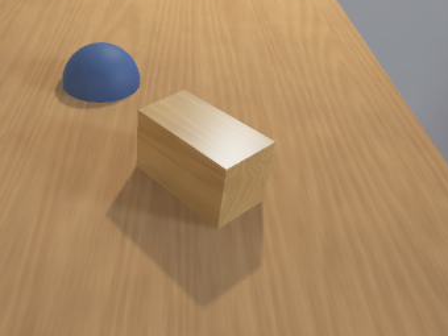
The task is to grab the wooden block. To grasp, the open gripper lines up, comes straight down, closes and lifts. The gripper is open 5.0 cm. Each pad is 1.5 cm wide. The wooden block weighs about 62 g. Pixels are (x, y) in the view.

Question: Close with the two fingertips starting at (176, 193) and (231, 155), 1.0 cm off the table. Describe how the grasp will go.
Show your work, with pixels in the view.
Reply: Way in: clear.
The fingers overlap it by 3.1 cm from their tips.
Width at the pads: 3.9 cm
Once gripped, the pads press on it head-on.
Weight: about 62 g
Center of mass: (199, 154), 0.5 cm horizontally from the middle of where it's gripped
The pads can hold that.
Answer: It's held firmly, and lifts cleanly.
